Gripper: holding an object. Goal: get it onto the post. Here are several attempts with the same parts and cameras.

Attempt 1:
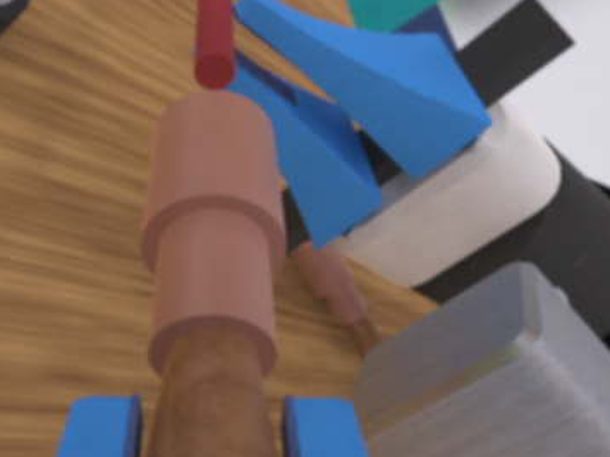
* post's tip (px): (214, 72)

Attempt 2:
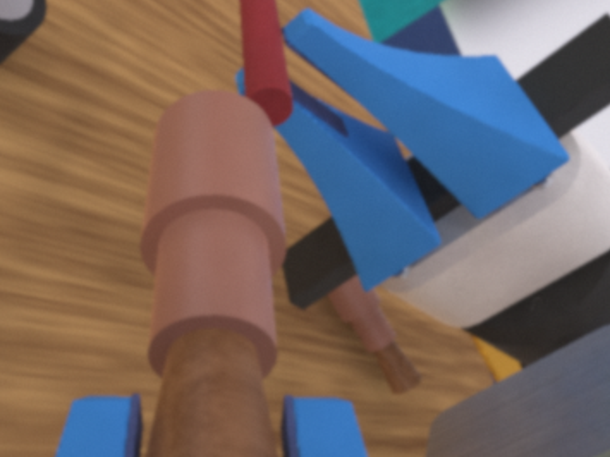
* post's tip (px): (269, 107)
